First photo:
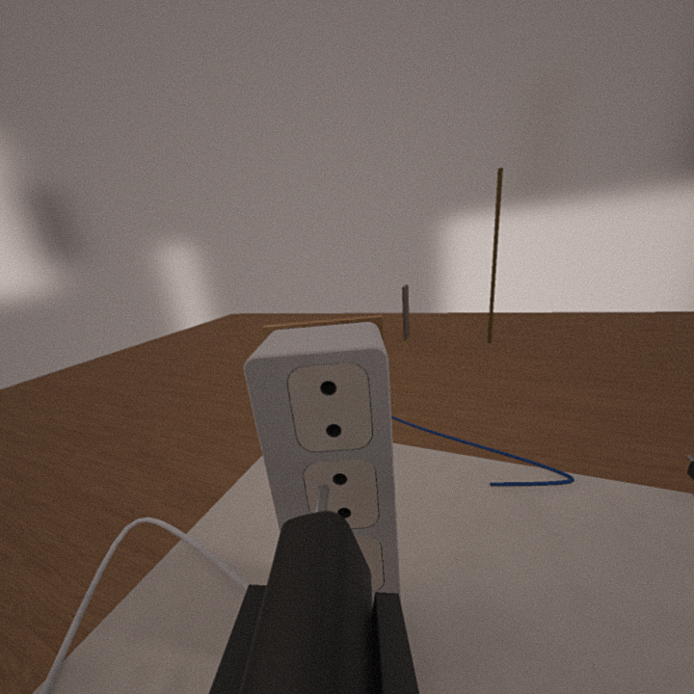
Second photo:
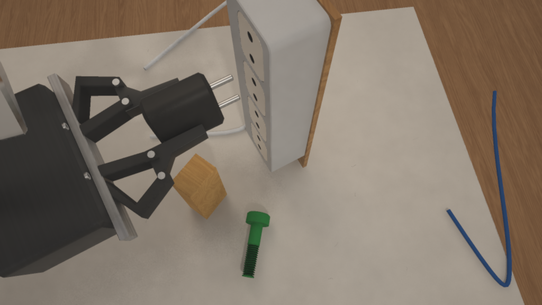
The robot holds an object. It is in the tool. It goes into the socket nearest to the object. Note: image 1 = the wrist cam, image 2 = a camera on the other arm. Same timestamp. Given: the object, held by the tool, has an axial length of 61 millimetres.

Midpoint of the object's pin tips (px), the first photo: [332, 504]
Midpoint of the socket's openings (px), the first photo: [342, 496]
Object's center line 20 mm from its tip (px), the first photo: [327, 558]
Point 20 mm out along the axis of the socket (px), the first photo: [340, 539]
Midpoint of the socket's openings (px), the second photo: [254, 89]
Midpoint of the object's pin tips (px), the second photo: [236, 87]
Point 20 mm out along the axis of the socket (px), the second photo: [228, 101]
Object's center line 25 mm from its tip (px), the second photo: [202, 103]
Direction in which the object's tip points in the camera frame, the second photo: [0.89, -0.45, 0.11]
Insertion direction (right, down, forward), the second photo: [0.88, -0.45, 0.18]
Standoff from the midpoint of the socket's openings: 12 mm
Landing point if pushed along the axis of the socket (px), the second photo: [252, 79]
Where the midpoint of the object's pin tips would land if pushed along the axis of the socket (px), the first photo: [333, 481]
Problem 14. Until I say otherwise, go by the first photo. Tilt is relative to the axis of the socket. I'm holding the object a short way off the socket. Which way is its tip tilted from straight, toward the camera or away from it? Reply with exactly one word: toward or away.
toward
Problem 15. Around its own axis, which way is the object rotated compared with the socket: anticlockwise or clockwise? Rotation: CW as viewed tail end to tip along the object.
Anticlockwise
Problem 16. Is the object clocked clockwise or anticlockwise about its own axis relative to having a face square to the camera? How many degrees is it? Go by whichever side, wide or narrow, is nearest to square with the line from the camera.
23° anticlockwise
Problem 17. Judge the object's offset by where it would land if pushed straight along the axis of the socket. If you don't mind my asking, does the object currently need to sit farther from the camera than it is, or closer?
farther
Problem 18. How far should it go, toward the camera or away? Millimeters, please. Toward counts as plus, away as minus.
-8 mm
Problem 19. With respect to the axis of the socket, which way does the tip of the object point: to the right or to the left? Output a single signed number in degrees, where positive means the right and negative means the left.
1
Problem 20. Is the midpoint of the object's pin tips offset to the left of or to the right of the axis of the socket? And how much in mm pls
4 mm left
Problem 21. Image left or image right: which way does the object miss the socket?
Image left
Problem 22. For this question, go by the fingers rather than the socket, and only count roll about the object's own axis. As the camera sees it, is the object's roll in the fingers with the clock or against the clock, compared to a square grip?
against the clock
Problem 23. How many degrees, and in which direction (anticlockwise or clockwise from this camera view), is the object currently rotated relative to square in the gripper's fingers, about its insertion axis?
23°, anticlockwise
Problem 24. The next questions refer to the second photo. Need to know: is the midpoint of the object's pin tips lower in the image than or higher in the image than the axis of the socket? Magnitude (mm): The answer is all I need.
7 mm higher
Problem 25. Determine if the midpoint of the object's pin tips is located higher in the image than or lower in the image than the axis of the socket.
Higher
